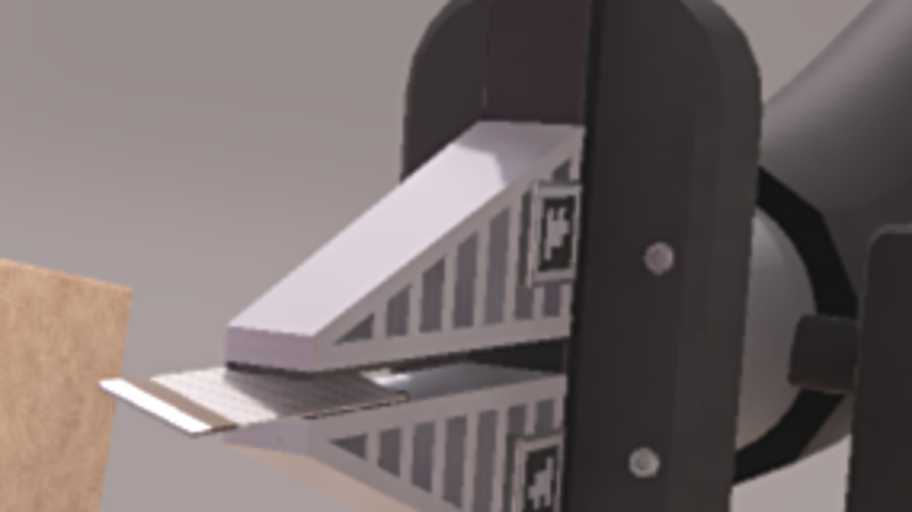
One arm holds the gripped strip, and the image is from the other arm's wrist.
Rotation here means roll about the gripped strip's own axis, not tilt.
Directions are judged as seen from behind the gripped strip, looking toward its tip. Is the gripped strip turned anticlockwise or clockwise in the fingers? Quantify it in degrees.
16 deg anticlockwise
